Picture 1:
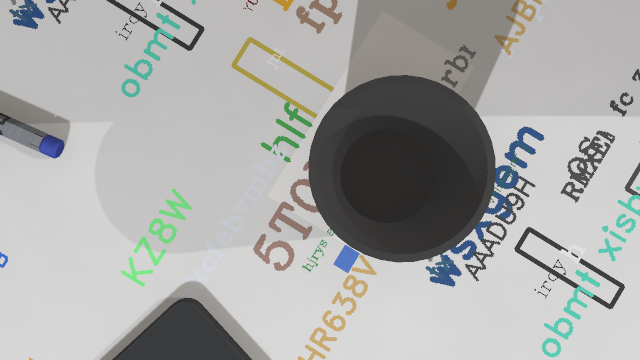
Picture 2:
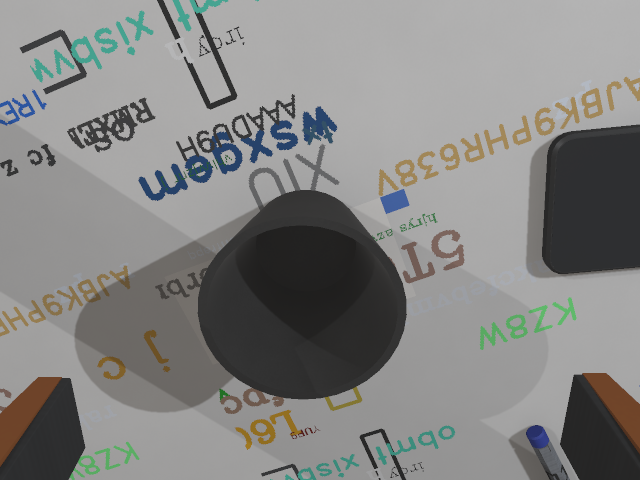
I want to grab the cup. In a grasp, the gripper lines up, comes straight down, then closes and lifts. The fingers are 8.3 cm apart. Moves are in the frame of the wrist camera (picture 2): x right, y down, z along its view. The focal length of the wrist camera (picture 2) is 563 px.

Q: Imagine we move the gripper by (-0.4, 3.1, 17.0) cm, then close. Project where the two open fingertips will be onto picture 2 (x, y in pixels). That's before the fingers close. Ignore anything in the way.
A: (223, 368) and (399, 367)

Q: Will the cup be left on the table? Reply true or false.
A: true

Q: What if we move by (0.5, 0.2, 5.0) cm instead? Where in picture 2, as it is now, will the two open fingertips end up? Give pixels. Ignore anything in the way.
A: (180, 360) and (499, 358)
